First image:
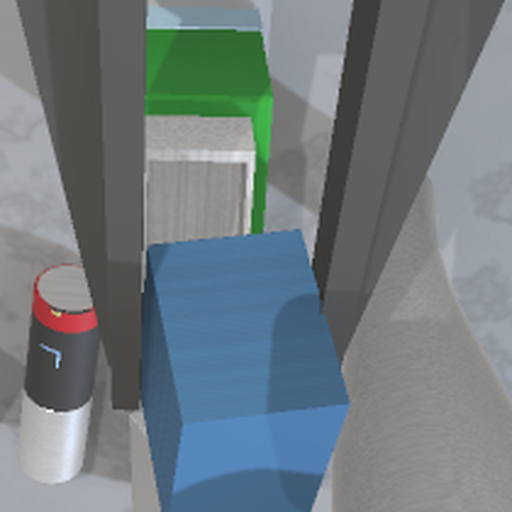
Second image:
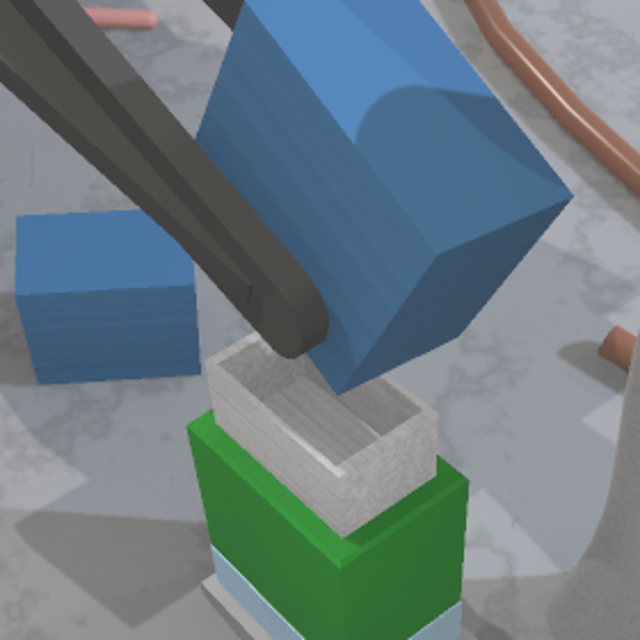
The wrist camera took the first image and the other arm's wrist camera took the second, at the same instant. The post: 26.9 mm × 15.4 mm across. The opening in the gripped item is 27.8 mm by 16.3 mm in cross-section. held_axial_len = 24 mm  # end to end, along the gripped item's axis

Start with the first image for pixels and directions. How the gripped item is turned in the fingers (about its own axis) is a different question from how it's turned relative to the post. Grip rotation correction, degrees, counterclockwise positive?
+2.3°
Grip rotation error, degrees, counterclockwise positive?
-2.3°
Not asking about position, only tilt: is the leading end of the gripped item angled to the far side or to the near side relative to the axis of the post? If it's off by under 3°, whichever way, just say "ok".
Near side
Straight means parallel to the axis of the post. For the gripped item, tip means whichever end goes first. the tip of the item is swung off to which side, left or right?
left
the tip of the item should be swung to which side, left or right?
right
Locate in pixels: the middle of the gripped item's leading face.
(212, 304)
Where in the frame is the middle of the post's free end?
(194, 237)
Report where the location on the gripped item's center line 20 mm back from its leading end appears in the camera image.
(244, 444)
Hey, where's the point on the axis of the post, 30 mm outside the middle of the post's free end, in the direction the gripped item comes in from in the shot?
(198, 360)
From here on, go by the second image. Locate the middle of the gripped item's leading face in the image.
(321, 261)
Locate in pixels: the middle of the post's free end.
(317, 386)
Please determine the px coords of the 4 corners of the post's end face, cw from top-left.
(204, 360), (298, 306), (438, 413), (338, 478)
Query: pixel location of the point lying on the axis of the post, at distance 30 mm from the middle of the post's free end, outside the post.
(299, 170)
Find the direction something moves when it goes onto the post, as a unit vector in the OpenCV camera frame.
[0.08, 0.62, 0.78]
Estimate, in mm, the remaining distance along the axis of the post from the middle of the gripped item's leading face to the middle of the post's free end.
17.7 mm
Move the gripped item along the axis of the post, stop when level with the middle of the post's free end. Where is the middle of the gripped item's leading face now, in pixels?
(329, 377)
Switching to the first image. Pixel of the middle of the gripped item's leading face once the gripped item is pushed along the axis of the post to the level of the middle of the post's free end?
(209, 237)
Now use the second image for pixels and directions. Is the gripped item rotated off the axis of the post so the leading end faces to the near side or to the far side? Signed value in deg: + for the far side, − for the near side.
14.5
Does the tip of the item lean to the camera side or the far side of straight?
It leans to the far side, by 14.5°.
